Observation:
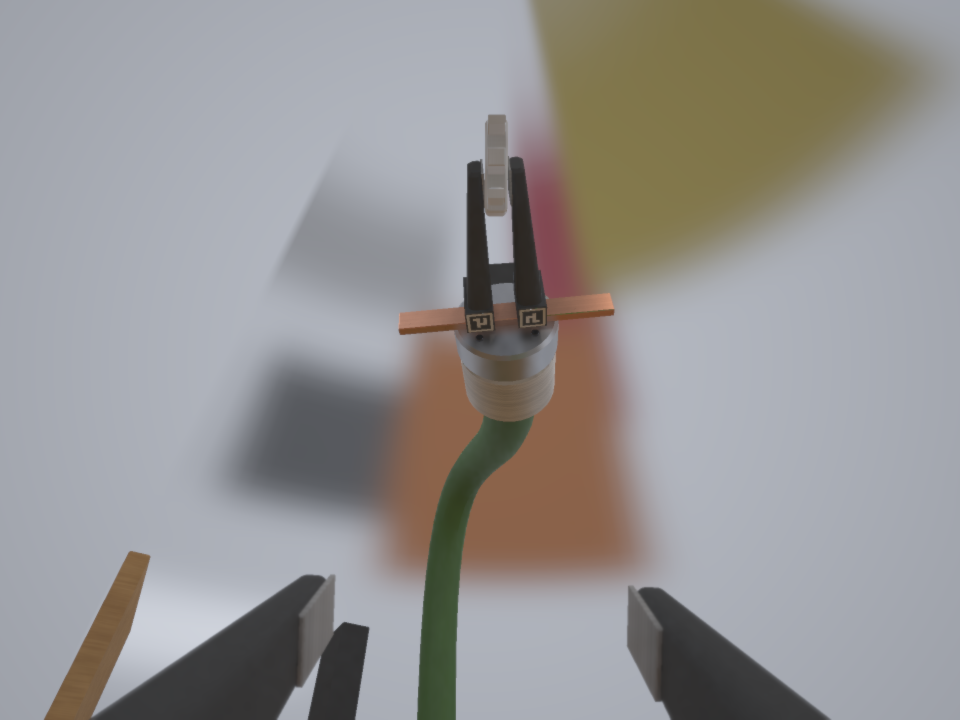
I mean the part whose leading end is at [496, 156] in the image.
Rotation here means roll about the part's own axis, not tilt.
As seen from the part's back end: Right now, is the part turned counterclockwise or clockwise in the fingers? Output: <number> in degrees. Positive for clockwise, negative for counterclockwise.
-6

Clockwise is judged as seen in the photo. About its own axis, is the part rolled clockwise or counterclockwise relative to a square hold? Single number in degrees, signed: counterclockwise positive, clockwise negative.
-6

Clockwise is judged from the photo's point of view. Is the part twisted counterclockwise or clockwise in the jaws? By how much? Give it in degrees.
Clockwise, 6°
